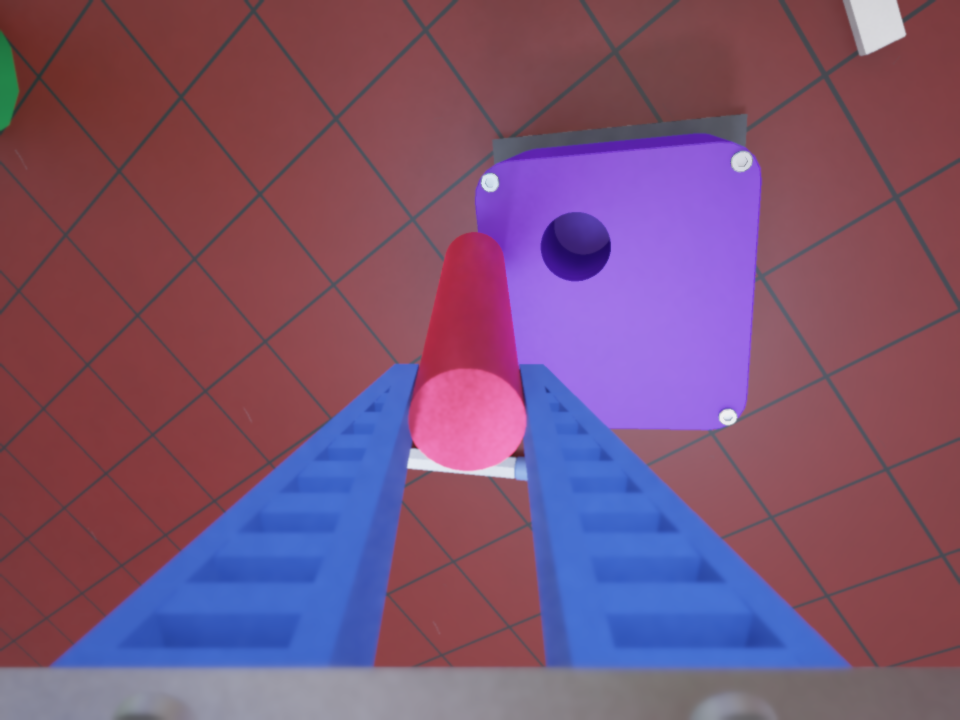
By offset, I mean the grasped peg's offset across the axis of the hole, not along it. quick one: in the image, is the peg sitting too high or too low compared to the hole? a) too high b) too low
b
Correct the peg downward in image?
No
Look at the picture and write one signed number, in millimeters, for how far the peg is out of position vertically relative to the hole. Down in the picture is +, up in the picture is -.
+3.5 mm
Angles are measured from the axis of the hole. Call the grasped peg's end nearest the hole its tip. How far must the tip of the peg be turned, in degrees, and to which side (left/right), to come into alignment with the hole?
12.6 degrees, right
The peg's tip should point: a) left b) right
b
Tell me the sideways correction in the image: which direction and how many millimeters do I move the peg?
Right, 28.5 mm
